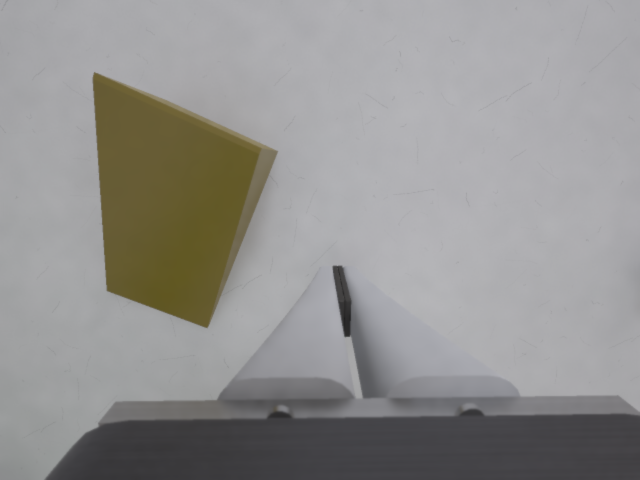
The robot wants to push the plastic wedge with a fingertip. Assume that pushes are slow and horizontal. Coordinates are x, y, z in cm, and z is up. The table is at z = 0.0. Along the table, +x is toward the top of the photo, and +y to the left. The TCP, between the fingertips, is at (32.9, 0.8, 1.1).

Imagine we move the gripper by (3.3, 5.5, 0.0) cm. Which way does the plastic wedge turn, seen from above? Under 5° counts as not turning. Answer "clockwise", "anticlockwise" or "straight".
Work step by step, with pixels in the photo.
The push goes from (337, 280) to (216, 212).
In the photo, it goes mostly left.
The center of mass is at (185, 201). Projected to the push's height, it's at (190, 199).
The push's line passes through the center of mass.
Pushing left, through the center of mass, slides it with almost no turn.
Answer: straight

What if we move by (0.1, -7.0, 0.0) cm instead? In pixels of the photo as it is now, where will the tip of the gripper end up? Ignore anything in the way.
(482, 276)

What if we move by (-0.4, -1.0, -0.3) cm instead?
(356, 285)
